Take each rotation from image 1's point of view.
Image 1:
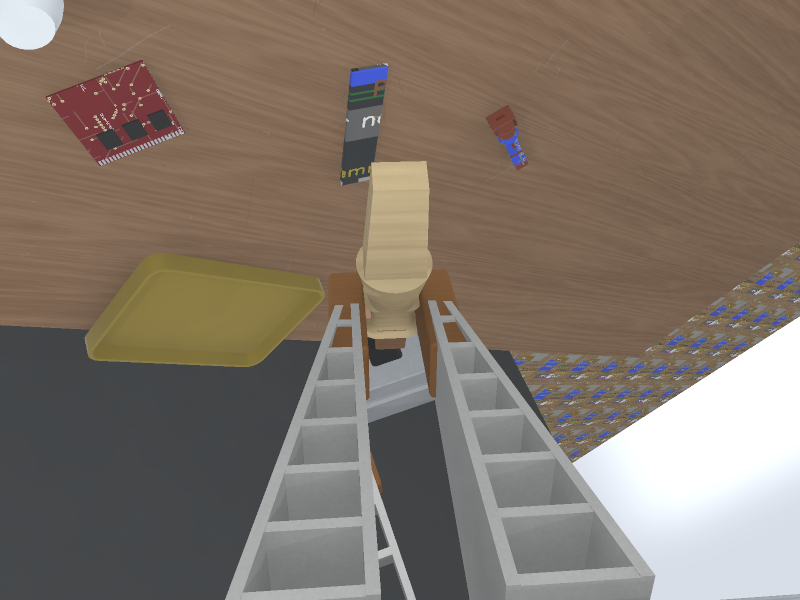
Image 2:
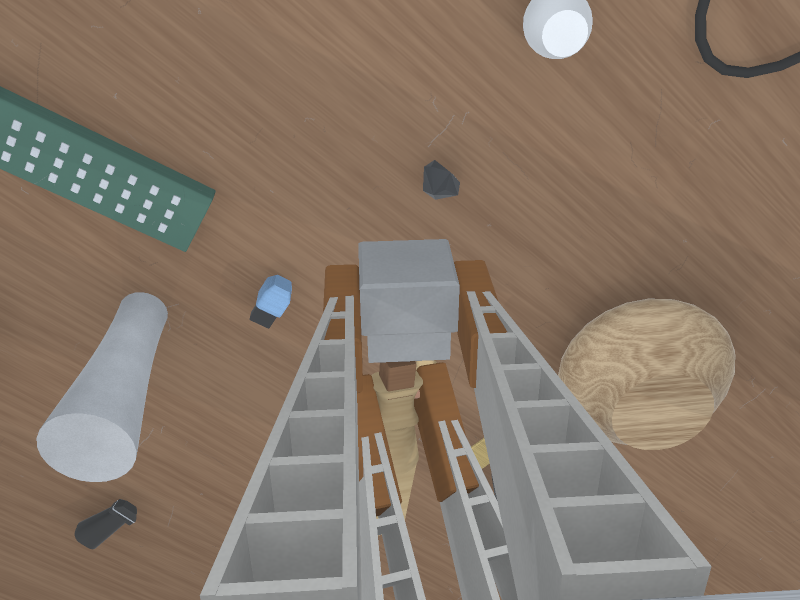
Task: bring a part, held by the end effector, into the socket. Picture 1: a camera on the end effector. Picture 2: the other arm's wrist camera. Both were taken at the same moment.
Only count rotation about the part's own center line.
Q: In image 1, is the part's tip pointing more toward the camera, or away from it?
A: away

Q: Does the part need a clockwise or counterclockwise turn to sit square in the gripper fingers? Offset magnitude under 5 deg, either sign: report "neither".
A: neither
